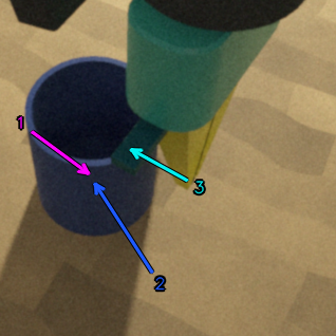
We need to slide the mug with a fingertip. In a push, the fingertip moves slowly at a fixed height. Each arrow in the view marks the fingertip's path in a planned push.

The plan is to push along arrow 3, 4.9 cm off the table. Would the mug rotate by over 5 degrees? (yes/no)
no
